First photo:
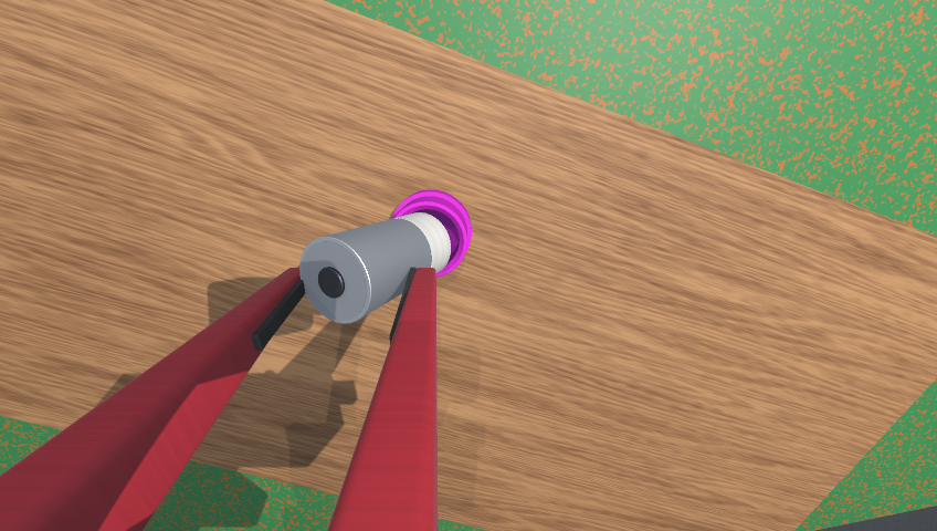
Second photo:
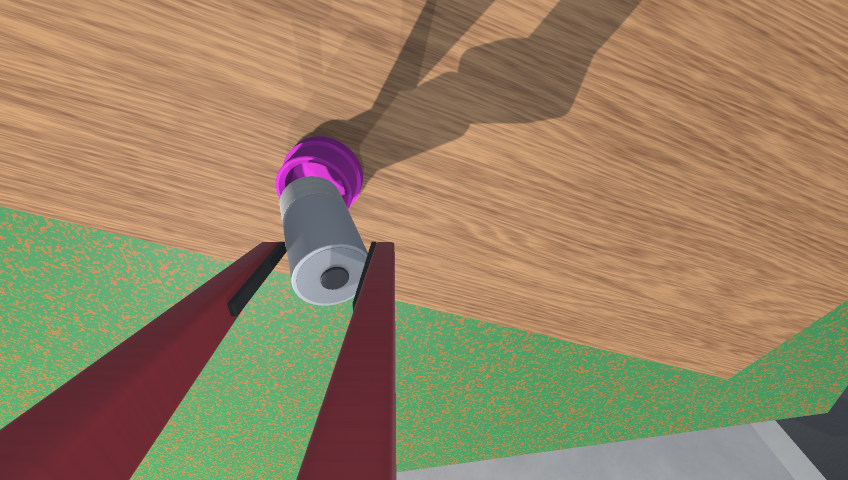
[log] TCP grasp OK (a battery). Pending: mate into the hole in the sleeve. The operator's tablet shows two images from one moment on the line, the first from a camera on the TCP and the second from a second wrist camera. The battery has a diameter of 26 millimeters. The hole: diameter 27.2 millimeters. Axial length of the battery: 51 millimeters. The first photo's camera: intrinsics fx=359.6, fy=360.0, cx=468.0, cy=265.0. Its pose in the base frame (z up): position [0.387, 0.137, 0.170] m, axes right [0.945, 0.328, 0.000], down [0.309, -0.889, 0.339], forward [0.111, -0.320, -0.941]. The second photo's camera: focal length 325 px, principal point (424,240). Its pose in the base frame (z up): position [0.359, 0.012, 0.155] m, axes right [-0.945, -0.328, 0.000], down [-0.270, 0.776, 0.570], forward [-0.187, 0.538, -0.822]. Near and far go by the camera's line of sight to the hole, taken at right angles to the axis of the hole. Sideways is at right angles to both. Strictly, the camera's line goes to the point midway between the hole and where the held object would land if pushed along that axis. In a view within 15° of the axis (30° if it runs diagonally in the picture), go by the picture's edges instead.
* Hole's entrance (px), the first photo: (427,241)
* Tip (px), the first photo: (422,244)
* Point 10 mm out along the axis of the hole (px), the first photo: (424,248)
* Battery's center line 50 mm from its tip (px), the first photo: (332,281)
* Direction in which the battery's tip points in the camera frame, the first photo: [0.40, -0.26, 0.88]
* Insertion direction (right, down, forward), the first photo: [0.00, -0.34, 0.94]
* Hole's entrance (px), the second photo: (313,192)
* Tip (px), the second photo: (311,203)
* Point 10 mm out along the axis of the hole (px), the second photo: (307,203)
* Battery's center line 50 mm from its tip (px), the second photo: (334,277)
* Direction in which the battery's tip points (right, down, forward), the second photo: [-0.40, -0.56, 0.73]
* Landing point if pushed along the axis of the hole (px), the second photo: (316,194)
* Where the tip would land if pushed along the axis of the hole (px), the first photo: (424,238)
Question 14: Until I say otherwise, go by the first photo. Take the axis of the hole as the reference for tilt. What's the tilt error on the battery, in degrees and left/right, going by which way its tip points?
23° right
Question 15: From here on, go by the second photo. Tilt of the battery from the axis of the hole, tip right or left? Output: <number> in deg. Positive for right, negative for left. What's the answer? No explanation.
-20
